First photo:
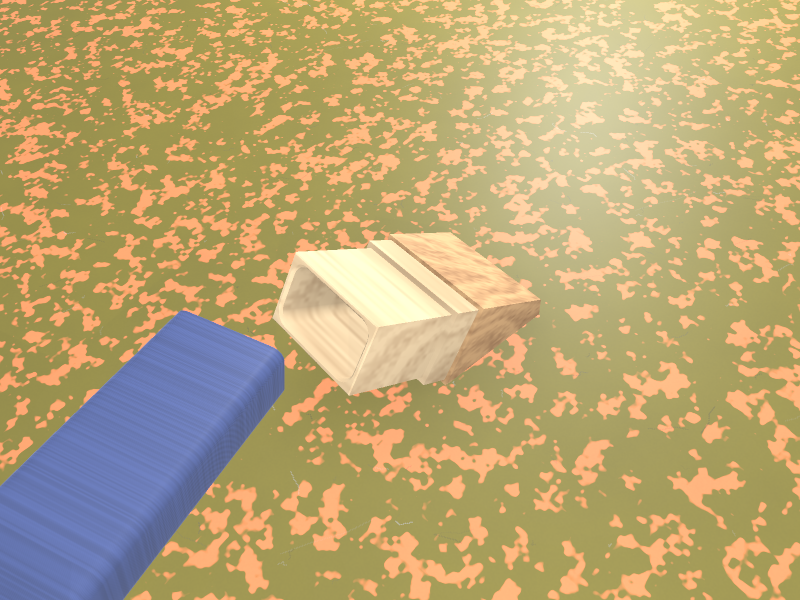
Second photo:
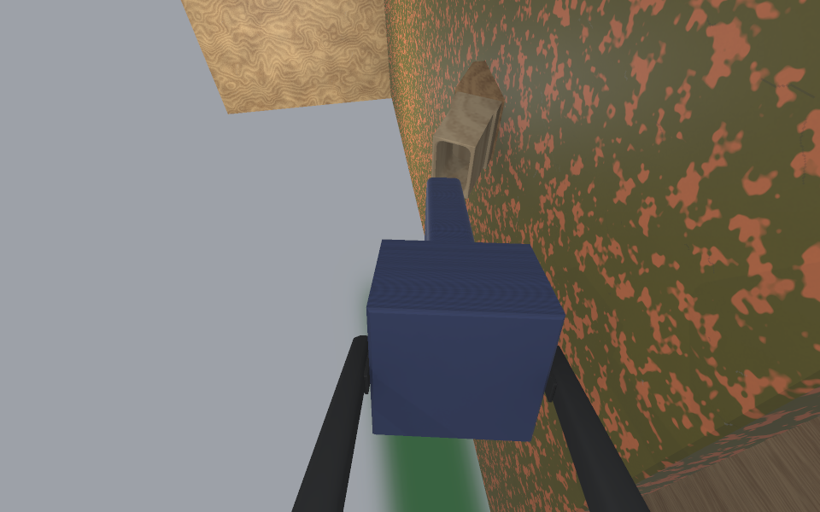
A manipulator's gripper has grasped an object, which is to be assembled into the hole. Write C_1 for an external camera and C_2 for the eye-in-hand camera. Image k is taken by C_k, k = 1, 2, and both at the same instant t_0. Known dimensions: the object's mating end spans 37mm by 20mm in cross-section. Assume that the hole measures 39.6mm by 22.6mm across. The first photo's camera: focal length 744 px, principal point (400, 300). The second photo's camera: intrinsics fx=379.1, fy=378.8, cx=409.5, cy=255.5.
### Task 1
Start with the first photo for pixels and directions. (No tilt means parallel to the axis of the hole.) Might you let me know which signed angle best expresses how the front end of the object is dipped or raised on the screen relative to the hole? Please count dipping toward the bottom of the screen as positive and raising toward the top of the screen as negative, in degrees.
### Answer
-32°
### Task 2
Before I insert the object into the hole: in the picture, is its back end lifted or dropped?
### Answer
Dropped
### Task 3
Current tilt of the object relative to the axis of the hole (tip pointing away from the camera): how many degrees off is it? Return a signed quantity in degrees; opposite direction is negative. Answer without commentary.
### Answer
+6
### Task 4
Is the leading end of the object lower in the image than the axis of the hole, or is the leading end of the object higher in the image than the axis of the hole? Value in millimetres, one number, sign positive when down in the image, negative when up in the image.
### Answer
+4.9
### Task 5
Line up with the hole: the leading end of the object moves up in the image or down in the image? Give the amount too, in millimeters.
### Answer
Up, 4.9 mm
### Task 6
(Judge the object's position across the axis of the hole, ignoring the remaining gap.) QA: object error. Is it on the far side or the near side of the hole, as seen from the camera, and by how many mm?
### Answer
Far side, 4.6 mm
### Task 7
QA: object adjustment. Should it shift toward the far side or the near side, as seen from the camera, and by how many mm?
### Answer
Near side, 4.6 mm
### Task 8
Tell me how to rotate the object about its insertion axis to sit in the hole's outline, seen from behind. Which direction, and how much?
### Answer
Clockwise, 4 degrees
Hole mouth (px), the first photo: (320, 322)
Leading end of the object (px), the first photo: (231, 352)
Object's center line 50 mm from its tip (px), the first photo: (119, 477)
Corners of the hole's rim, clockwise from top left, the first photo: (296, 261), (370, 329), (346, 385), (277, 316)
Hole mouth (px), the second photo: (451, 169)
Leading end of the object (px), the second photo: (442, 207)
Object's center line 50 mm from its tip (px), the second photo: (445, 246)
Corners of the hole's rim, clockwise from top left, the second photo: (436, 140), (471, 149), (464, 196), (434, 186)
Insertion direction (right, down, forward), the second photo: [0.41, -0.75, 0.52]
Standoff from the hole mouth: 33.2 mm
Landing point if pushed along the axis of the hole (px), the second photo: (460, 172)
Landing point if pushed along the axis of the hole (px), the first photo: (314, 338)
